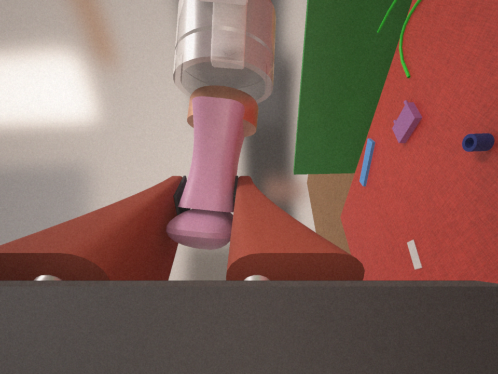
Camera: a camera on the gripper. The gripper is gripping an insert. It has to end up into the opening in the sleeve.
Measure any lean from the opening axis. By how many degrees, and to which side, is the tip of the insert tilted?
3° to the right

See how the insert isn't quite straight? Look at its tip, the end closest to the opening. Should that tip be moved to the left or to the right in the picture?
Left

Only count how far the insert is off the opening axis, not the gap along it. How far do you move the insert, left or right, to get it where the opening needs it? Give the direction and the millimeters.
0.7 mm left

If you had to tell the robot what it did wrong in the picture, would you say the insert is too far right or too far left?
I'd say it's too far right.

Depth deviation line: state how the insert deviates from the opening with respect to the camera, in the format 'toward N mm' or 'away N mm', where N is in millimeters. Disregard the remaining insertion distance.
away 8.0 mm

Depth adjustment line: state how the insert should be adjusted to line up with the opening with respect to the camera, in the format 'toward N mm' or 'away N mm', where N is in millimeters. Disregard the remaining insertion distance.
toward 8.0 mm

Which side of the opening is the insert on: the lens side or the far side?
the far side
